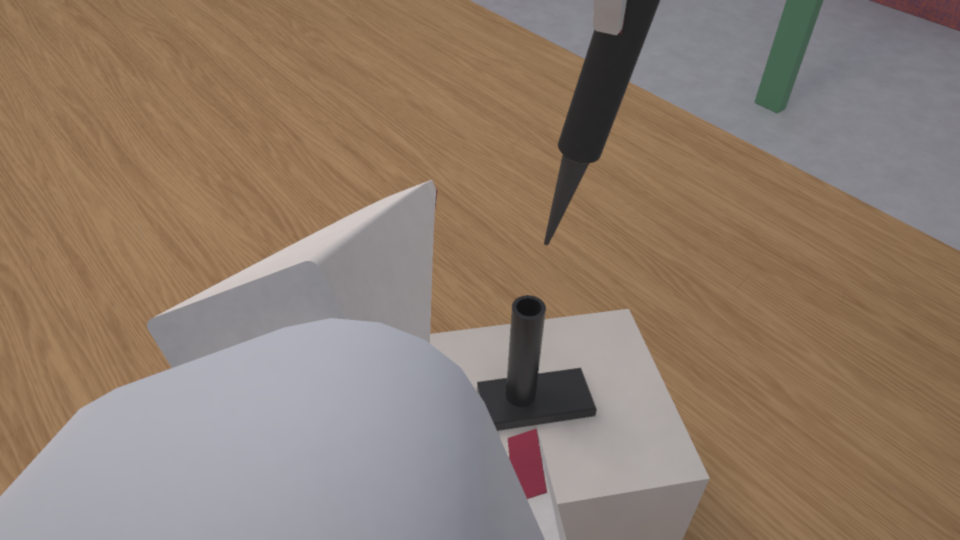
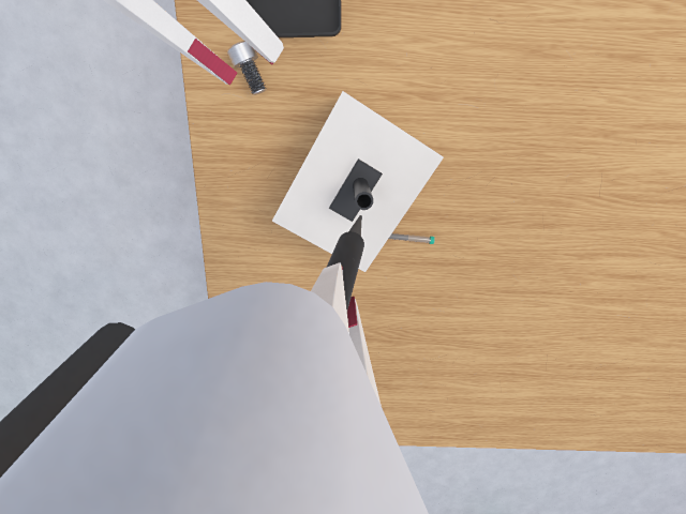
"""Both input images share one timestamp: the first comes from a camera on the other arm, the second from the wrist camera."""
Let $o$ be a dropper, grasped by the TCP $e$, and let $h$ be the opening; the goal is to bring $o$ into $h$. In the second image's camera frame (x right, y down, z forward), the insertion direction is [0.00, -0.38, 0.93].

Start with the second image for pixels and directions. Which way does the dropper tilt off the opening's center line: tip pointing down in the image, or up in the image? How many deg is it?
3.7° up

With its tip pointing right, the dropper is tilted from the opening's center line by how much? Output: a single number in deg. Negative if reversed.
+9.4

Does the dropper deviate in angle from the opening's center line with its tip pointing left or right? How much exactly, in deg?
9.4° right

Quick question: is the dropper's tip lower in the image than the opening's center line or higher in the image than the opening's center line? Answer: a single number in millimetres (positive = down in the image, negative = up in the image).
+2

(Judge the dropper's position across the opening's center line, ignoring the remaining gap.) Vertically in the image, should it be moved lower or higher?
Higher

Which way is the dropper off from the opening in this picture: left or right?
left

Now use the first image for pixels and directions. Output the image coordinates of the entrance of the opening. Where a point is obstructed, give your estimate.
(528, 307)

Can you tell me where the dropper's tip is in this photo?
(546, 243)

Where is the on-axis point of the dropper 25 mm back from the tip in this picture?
(561, 199)

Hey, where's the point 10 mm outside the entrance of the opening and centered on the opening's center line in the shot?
(530, 291)

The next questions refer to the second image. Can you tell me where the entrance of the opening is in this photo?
(364, 201)

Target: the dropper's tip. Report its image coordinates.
(360, 216)

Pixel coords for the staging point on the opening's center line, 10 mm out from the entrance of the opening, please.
(364, 204)

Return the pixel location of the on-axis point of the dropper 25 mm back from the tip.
(356, 229)

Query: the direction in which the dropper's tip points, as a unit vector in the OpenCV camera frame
[0.16, -0.43, 0.89]

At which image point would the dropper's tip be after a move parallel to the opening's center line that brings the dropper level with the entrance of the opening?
(358, 203)

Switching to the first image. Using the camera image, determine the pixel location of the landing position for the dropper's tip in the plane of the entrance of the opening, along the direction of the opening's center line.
(538, 311)

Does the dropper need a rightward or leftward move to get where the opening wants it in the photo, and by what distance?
Leftward, 5 mm

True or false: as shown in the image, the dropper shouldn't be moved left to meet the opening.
False
